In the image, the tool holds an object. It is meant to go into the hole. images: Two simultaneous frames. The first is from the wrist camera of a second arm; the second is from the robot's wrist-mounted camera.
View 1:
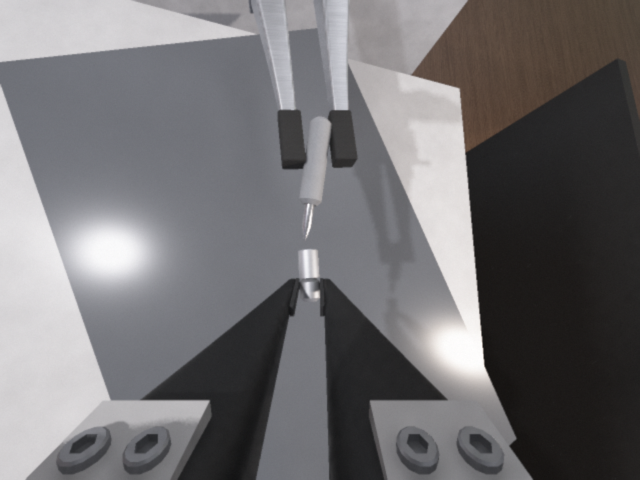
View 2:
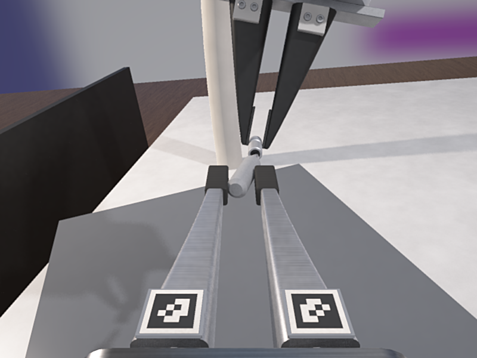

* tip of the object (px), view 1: (304, 240)
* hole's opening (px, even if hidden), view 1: (307, 250)
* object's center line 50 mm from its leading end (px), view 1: (318, 139)
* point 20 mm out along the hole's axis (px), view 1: (305, 209)
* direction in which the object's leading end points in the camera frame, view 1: [-0.13, 0.99, -0.07]
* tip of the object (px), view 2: (257, 154)
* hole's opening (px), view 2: (255, 154)
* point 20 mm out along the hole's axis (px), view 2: (255, 166)
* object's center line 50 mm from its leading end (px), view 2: (240, 182)
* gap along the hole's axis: 4.4 mm
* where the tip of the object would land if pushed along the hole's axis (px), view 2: (257, 152)
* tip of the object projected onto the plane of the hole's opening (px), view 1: (305, 249)
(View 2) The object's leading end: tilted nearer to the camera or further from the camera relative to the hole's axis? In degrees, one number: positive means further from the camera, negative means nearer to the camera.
+6
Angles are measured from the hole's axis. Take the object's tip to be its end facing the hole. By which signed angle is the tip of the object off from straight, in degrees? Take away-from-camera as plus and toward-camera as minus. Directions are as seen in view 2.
+6°
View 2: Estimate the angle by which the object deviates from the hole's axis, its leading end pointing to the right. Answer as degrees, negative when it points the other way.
+10
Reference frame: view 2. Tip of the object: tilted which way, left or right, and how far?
10° to the right
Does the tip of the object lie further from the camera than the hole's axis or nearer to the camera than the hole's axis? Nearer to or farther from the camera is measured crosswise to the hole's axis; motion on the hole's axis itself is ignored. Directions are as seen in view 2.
nearer
